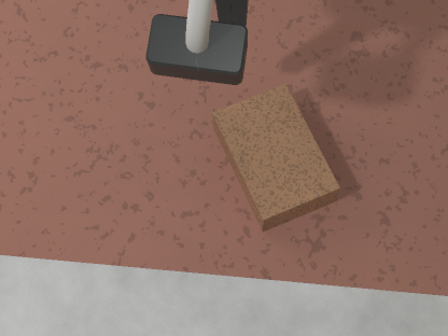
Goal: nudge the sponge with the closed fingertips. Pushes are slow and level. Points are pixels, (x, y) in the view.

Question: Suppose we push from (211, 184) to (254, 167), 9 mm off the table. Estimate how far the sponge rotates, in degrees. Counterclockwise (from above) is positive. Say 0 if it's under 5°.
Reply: 0
